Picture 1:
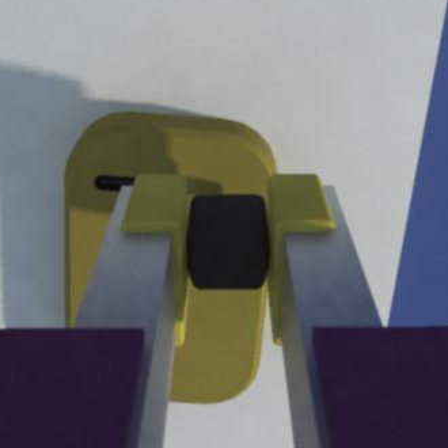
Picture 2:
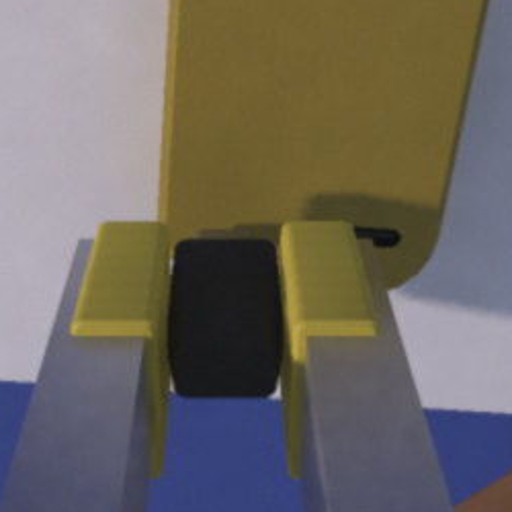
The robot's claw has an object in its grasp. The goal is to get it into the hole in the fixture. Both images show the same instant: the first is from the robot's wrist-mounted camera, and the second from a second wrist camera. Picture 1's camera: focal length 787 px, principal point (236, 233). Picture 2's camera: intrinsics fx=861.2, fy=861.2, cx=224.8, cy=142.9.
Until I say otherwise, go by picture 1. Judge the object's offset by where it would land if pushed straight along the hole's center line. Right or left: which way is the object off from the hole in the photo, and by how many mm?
Right, 21 mm

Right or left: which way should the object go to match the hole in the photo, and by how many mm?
Left, 21 mm

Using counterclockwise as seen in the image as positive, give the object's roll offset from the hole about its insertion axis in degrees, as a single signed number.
4.7

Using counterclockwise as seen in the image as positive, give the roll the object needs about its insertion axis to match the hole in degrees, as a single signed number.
-4.7
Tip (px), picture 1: (227, 200)
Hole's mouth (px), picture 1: (117, 183)
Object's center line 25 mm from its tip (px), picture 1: (228, 258)
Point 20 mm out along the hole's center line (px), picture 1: (102, 226)
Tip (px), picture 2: (225, 235)
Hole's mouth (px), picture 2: (369, 237)
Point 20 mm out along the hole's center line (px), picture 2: (395, 321)
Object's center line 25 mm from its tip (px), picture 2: (225, 350)
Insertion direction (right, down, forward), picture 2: [0.00, -0.41, 0.91]
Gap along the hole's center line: 0.003 m
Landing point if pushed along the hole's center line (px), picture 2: (225, 224)
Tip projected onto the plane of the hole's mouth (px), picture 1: (227, 193)
